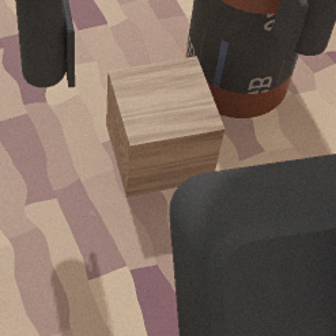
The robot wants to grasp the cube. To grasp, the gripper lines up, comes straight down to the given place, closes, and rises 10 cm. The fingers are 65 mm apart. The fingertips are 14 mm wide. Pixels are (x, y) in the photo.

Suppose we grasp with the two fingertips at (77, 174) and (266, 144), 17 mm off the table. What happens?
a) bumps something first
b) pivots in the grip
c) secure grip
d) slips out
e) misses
c
